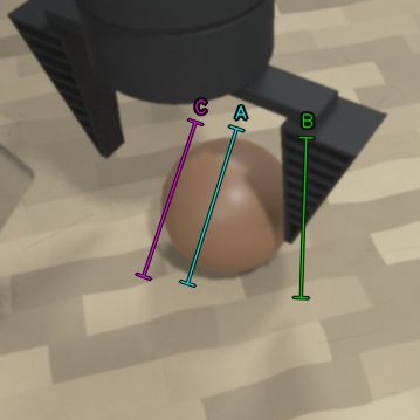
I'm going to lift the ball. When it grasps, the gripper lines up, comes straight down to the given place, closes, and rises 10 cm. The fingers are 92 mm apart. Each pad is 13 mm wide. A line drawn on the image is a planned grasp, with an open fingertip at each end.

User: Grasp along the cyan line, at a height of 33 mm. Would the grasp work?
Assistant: Yes.
